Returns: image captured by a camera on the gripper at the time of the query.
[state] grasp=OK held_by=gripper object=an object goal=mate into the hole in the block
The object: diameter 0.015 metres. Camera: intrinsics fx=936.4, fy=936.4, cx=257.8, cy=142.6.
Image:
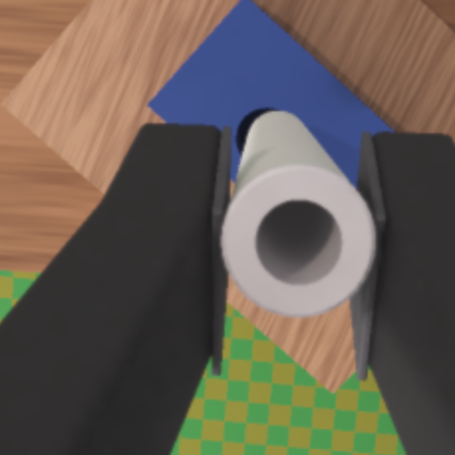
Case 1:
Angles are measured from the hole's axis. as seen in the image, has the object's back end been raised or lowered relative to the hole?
it's been raised.
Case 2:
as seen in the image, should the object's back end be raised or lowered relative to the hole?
it should be lowered.
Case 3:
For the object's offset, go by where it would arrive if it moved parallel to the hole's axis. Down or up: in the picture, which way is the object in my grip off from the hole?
up
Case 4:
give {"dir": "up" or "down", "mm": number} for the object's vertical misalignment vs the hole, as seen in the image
{"dir": "up", "mm": 1.5}
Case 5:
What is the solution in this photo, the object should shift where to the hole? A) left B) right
A
